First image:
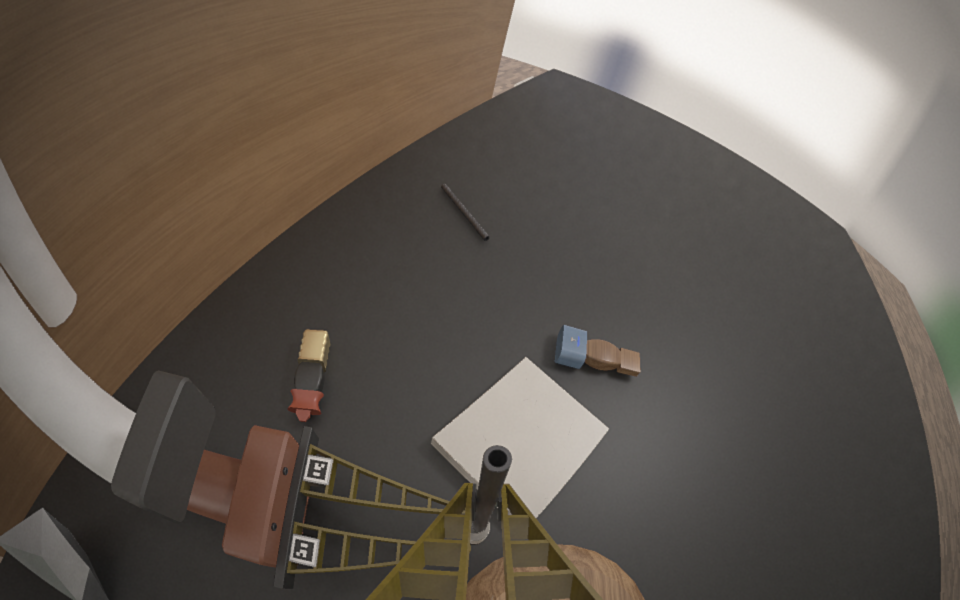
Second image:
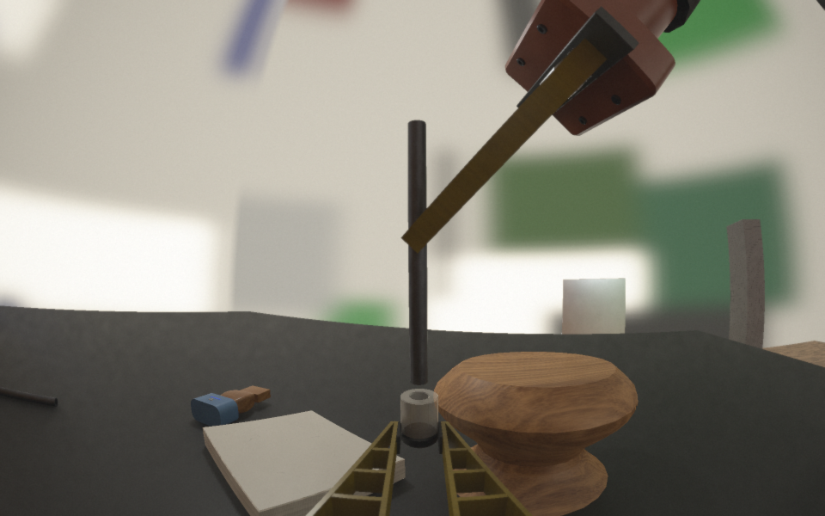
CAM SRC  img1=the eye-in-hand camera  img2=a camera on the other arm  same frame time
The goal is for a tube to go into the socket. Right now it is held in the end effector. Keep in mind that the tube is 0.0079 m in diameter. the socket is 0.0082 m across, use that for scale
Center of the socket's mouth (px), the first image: (474,526)
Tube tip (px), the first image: (479,524)
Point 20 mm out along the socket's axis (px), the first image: (476,520)
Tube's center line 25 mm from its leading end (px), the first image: (481,516)
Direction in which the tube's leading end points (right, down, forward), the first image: [-0.07, 0.67, 0.74]
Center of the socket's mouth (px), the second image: (419,395)
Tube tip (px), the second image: (419,381)
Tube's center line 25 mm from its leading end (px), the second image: (418,328)
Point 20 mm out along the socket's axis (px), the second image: (419,353)
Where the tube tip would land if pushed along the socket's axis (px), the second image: (419,393)
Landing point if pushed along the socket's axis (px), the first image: (478,526)
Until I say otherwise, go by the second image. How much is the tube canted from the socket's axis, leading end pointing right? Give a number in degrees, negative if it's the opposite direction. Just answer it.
0
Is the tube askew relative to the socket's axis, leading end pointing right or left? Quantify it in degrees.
0°
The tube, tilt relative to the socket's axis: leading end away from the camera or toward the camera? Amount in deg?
1° away
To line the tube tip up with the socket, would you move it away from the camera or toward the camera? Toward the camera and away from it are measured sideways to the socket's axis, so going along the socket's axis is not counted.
Toward
